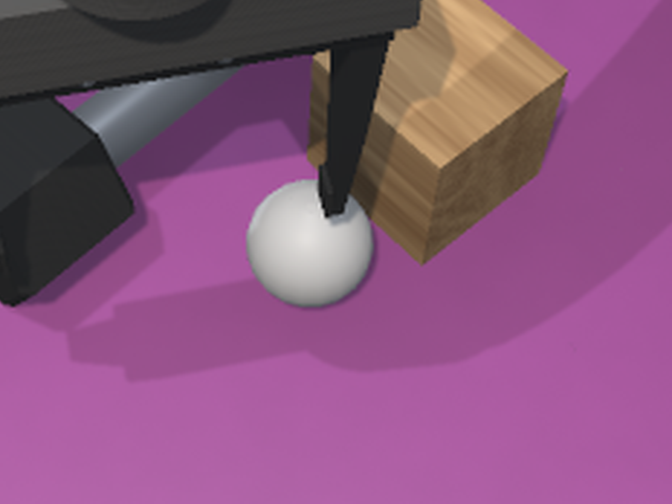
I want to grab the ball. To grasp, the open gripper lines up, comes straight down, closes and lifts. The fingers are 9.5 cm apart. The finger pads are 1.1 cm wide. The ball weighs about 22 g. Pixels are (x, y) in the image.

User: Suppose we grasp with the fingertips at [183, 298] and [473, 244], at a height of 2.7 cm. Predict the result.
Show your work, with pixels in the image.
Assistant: Way in: clear.
The fingers overlap it by 1.2 cm from their tips.
They meet a corner or a slope.
That's too steep for friction to hold.
Answer: It slips out of the fingers as they lift.
